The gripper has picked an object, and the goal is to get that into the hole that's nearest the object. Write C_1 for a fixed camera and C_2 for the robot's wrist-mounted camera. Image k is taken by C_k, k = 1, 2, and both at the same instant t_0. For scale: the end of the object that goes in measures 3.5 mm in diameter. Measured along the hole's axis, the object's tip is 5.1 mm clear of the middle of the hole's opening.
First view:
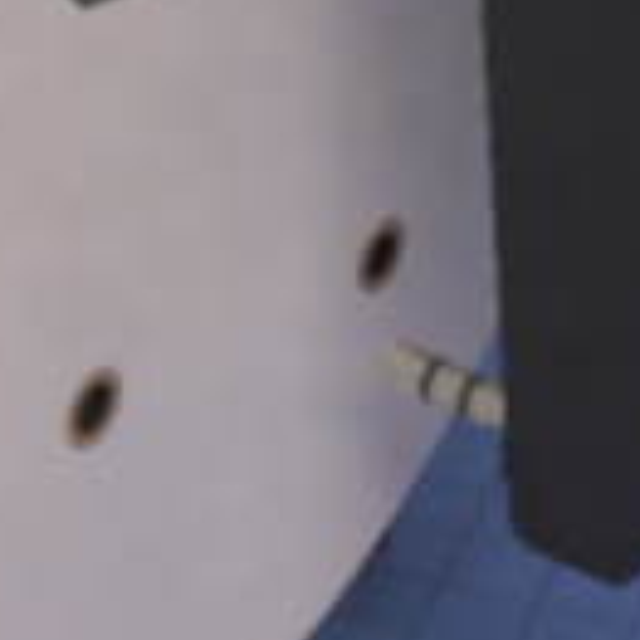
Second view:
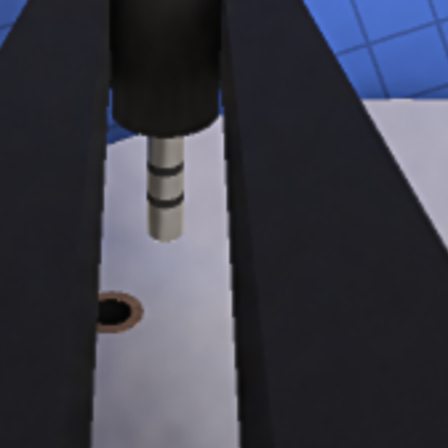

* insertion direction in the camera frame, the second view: [0.00, 0.94, 0.35]
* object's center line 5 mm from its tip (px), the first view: (441, 382)
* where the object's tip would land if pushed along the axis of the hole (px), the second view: (165, 279)
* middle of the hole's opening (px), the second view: (110, 312)
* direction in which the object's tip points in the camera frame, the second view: [0.00, 0.94, 0.35]
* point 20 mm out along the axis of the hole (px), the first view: (596, 346)

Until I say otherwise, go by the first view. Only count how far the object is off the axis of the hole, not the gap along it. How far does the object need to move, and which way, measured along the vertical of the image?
7.1 mm toward the top

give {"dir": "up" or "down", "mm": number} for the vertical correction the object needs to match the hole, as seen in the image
{"dir": "up", "mm": 7.1}
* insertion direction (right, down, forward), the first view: [-0.82, -0.32, 0.46]

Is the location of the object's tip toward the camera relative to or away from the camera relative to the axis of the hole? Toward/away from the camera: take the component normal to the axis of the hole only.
toward

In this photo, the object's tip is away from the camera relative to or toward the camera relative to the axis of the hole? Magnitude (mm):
toward, 1.8 mm
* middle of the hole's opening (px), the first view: (380, 255)
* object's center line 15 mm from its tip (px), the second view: (165, 99)
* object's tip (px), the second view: (165, 235)
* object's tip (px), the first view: (387, 359)
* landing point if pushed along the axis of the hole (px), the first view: (334, 336)

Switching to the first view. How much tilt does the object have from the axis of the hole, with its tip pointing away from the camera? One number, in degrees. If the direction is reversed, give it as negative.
0
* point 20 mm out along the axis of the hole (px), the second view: (107, 129)

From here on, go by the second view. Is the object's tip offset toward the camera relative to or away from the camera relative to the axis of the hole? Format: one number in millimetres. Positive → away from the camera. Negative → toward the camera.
5.0

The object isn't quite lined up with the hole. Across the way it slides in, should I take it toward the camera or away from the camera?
toward
